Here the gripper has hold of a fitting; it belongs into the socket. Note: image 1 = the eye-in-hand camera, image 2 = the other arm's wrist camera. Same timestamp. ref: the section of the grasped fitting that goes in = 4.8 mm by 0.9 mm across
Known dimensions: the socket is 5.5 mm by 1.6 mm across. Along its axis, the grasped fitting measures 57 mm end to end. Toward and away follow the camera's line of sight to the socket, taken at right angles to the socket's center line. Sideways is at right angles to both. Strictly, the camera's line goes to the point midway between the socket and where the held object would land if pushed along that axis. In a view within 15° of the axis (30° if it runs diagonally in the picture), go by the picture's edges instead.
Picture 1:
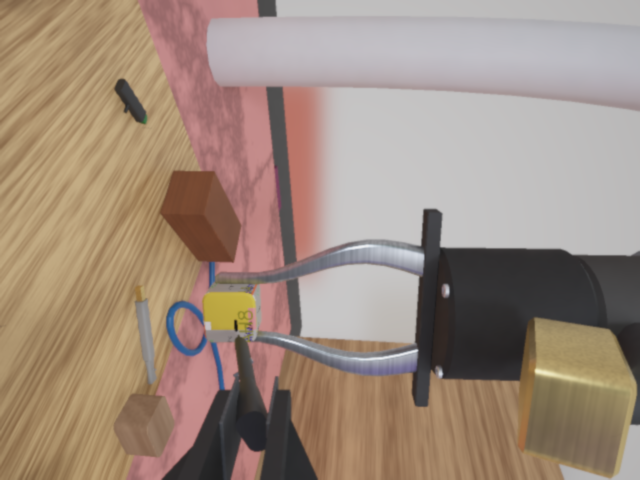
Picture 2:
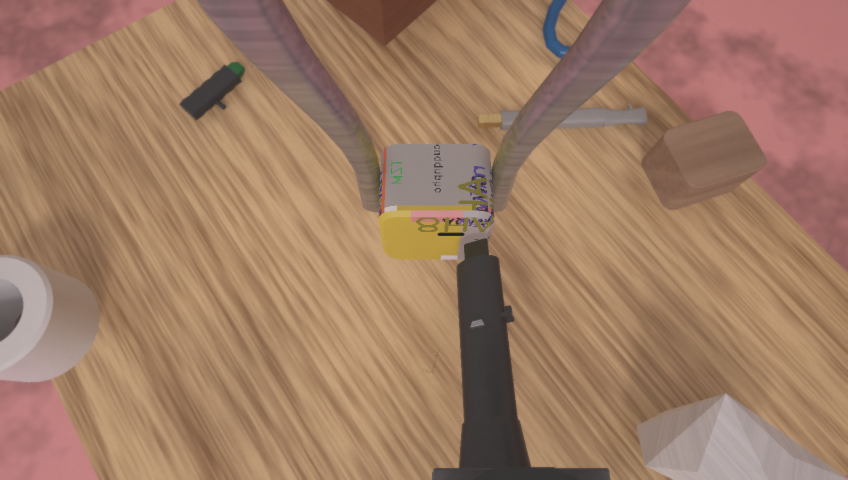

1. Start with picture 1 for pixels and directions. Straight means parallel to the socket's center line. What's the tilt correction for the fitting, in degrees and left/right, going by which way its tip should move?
13.6° right

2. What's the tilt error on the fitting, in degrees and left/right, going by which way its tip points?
13.6° left

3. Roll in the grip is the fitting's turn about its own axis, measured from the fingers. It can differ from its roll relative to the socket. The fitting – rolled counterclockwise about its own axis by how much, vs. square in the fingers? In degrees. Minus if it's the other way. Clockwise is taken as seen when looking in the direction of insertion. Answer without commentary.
24.8

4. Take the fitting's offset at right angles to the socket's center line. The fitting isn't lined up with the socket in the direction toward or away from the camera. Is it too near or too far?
Too far

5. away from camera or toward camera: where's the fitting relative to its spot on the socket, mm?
away from camera, 3 mm

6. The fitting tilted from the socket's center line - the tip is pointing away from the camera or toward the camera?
away

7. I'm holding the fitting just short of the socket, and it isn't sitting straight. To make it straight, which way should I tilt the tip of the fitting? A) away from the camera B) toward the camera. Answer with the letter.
B

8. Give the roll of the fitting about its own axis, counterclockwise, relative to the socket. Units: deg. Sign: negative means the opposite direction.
24.8

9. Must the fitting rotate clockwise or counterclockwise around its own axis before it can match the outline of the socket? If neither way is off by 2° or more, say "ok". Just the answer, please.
clockwise

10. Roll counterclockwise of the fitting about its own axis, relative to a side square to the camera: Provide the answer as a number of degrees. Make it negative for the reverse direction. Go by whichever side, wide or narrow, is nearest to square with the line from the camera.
19.1

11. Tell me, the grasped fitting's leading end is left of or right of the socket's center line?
right

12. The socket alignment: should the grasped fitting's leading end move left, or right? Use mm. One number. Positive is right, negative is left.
-4

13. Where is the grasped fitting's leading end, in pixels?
(240, 339)

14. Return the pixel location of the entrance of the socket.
(235, 325)

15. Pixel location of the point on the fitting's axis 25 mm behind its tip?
(246, 371)

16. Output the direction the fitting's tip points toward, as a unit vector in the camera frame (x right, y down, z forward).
[-0.26, -0.24, 0.94]

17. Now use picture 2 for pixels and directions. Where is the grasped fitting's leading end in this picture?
(475, 242)

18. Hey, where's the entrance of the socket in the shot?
(450, 234)

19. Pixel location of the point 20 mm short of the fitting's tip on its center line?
(483, 333)

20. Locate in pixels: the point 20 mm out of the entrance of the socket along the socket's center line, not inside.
(453, 332)

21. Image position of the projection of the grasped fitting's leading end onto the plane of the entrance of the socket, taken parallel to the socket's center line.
(474, 229)

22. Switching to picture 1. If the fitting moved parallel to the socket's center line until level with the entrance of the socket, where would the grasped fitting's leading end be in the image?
(241, 335)
